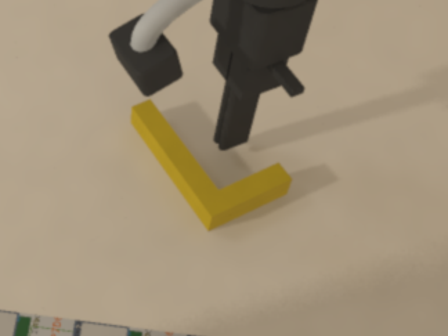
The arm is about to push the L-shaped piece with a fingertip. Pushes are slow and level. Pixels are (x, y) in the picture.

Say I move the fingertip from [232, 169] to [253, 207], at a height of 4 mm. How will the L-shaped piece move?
It slides, and turns clockwise by about 10° (seen from above).

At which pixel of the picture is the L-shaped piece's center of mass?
[201, 171]
